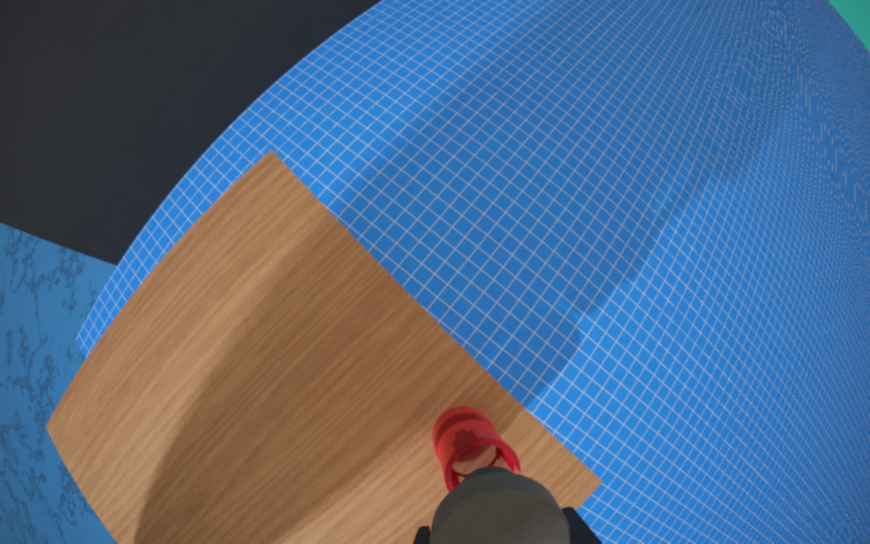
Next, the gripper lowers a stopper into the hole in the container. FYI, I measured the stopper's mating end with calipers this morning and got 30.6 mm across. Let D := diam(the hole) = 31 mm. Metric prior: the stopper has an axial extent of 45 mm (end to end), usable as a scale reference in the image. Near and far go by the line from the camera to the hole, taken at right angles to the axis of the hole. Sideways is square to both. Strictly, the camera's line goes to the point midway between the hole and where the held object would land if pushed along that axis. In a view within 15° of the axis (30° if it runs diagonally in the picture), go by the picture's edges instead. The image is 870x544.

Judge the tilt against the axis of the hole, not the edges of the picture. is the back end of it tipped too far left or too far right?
left

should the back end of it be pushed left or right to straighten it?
right

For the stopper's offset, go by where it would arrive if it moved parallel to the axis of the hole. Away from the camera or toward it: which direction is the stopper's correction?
Away from the camera.

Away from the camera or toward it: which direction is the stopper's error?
Toward the camera.

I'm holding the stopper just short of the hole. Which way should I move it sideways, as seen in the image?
Right.

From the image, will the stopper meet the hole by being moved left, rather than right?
No
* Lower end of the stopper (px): [490, 496]
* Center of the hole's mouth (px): [483, 474]
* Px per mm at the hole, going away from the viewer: 1.8
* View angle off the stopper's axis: 24.0 degrees
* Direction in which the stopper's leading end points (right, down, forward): [0.06, 0.19, 0.98]
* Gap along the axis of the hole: 31 mm
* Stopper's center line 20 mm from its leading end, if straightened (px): [500, 516]
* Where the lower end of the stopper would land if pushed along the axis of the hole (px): [478, 472]
